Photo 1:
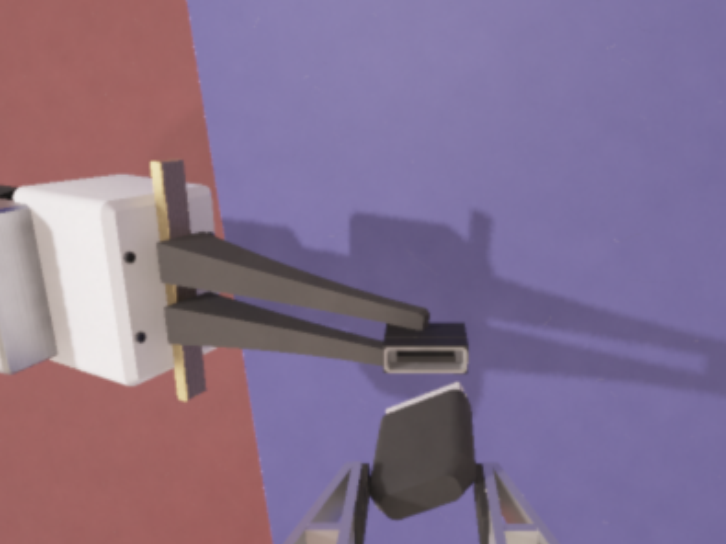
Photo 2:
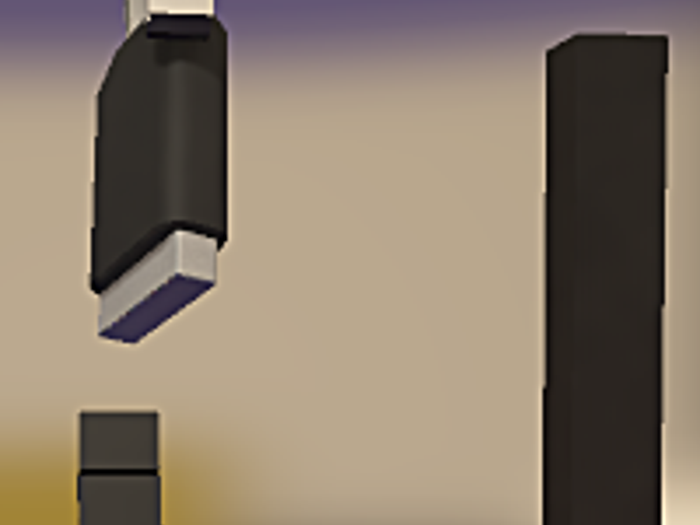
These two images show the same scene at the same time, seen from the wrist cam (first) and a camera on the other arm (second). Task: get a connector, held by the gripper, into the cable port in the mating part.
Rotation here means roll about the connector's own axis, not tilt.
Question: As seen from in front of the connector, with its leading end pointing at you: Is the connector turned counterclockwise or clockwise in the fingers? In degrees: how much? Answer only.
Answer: 24° clockwise
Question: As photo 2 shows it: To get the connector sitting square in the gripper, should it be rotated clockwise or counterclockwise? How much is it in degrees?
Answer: 24° counterclockwise
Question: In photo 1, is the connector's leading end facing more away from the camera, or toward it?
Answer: away
